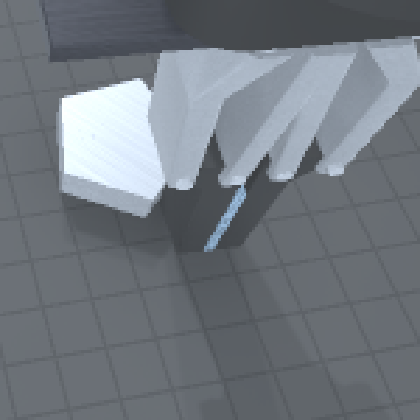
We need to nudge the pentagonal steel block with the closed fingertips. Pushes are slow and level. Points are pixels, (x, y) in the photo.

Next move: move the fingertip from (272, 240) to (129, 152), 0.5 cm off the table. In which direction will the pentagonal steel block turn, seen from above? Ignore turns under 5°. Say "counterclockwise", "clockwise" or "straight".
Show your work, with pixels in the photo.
In the photo, it goes mostly left.
The center of mass is at (119, 146).
The push's line passes through the center of mass.
Pushing left, through the center of mass, slides it with almost no turn.
Answer: straight
